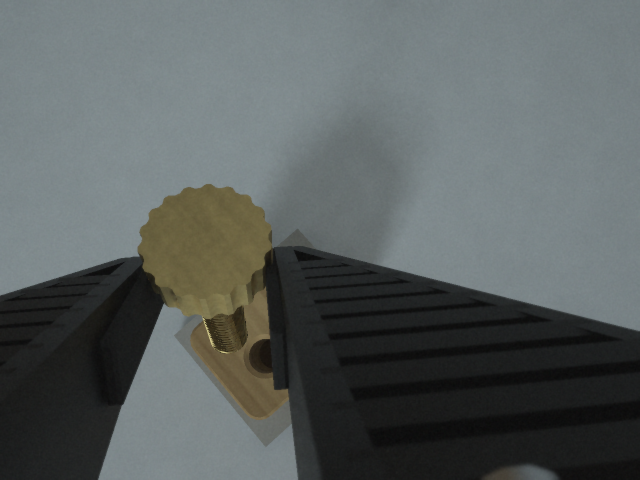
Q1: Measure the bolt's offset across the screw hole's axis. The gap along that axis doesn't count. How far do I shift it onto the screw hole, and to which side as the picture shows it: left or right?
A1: 5.3 mm to the right
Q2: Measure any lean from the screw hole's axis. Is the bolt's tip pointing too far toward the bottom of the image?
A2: Yes
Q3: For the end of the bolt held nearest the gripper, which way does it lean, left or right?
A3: right
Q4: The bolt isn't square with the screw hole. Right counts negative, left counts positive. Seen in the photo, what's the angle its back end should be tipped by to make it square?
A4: 4.0°
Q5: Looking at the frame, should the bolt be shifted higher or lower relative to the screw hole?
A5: Lower
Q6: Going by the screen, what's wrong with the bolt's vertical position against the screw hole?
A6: It's high
